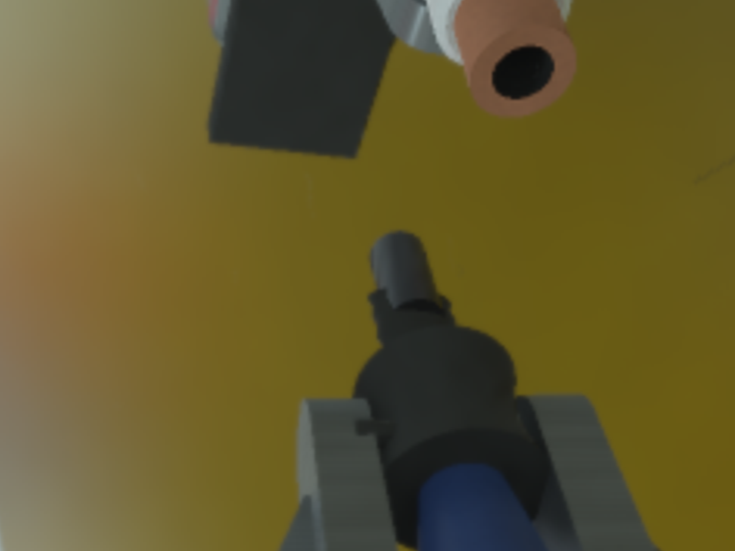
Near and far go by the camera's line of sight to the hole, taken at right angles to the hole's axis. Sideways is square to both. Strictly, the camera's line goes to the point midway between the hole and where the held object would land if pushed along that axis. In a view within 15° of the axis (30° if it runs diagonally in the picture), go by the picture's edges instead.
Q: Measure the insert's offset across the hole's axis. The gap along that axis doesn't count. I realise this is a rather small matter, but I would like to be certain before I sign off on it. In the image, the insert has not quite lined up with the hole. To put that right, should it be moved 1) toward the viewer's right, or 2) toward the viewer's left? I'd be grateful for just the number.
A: 1
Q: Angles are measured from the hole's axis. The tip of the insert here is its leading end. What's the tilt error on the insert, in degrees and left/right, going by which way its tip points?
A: 3° left
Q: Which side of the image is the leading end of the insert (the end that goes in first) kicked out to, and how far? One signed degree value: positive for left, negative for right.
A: 3°
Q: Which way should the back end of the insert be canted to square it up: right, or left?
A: It should be canted left.
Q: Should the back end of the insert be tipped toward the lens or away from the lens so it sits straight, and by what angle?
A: Away from the lens, 9°
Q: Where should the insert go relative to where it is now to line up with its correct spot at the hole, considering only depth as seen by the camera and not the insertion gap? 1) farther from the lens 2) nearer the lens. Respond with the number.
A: 2
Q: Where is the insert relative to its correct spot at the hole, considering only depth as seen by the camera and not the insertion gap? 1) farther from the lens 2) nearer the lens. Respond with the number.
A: 1
